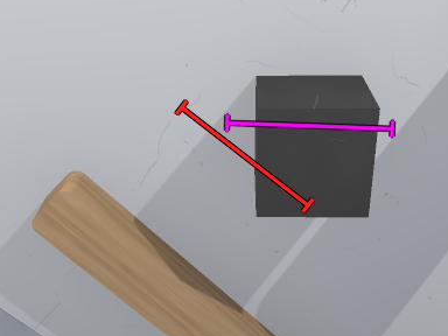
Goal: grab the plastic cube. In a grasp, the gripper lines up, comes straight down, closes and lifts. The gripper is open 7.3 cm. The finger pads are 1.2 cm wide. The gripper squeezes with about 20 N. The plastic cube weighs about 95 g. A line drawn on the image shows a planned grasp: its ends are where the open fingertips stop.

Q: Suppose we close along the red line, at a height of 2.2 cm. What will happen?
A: A finger hits the plastic cube on the way in.
